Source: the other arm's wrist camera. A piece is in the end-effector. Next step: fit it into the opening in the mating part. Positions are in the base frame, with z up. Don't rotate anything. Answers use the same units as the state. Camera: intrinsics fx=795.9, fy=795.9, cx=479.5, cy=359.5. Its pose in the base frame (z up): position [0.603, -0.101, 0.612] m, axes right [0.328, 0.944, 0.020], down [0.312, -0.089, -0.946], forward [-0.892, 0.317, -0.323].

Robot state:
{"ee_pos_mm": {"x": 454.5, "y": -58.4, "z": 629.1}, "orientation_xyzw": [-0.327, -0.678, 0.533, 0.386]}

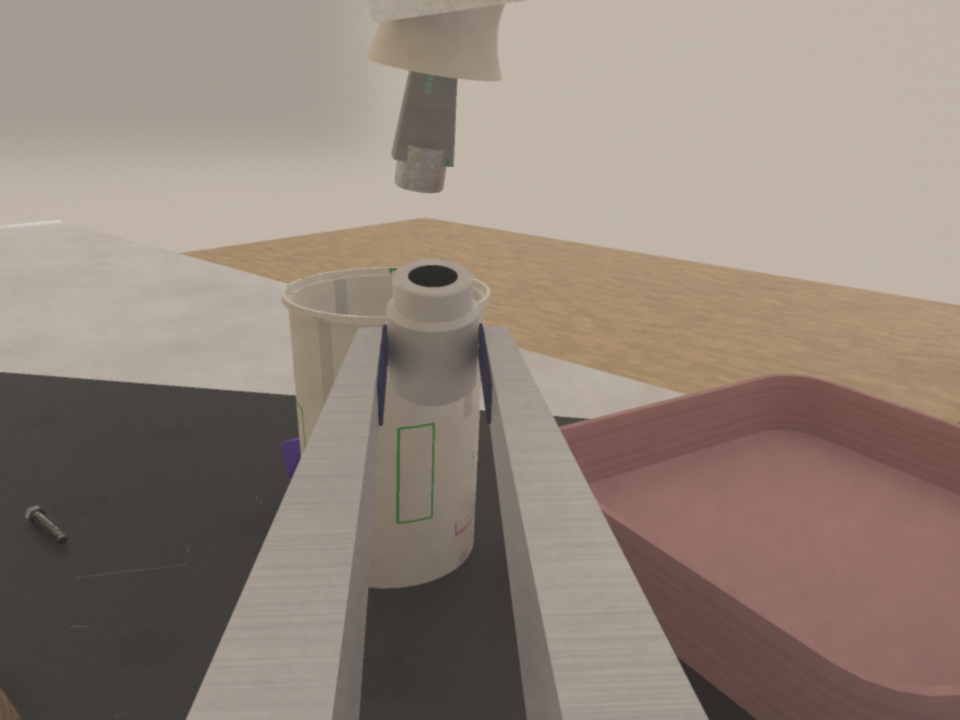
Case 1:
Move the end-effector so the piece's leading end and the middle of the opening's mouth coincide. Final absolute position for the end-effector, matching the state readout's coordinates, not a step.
{"x": 453.4, "y": -55.3, "z": 611.2}
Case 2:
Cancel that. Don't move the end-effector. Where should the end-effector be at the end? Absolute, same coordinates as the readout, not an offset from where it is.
{"x": 454.5, "y": -58.4, "z": 629.1}
